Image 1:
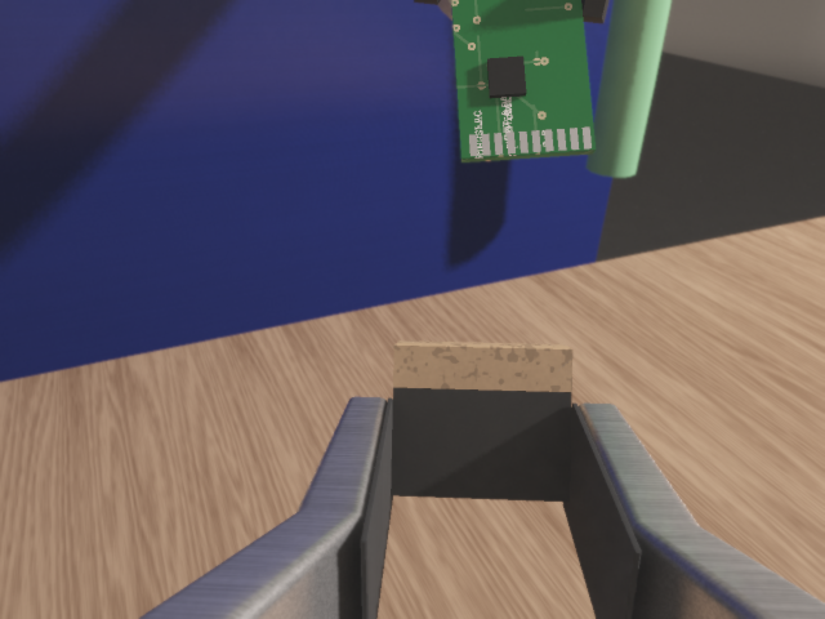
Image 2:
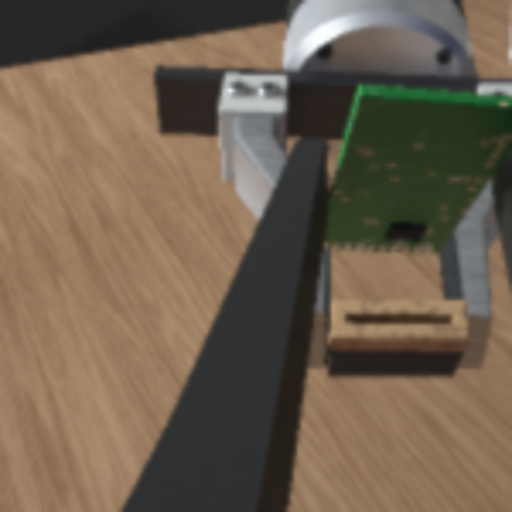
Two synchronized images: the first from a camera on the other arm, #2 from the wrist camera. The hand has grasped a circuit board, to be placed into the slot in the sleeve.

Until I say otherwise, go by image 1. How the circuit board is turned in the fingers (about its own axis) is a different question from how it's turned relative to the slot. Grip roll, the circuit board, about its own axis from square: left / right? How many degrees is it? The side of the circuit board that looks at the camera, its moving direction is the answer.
left, 1.3 degrees

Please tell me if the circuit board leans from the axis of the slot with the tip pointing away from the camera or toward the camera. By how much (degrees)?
toward, 8.1 degrees

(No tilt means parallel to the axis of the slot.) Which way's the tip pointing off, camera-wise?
Toward the camera.

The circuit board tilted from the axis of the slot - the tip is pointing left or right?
right
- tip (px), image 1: [527, 156]
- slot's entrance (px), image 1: [481, 343]
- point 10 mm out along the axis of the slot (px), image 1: [482, 281]
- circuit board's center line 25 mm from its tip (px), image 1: [516, 13]
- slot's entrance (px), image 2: [400, 318]
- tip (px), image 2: [377, 247]
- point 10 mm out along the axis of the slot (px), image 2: [405, 299]
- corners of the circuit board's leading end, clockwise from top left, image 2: [316, 240], [437, 246], [437, 255], [315, 249]
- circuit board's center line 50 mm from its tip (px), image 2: [436, 127]
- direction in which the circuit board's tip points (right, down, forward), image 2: [-0.18, 0.44, 0.88]
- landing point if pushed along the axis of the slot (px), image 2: [366, 313]
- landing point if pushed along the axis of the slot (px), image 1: [523, 344]

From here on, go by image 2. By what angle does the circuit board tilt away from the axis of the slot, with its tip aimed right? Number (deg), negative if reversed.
-6.0

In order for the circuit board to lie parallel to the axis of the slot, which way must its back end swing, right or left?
left

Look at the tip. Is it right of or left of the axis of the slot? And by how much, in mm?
left, 7 mm

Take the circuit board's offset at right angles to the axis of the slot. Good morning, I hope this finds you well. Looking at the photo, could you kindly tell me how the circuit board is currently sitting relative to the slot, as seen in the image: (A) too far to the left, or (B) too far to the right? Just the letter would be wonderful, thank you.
A

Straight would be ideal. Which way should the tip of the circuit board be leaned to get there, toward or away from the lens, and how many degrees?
Toward the lens, 7.5°
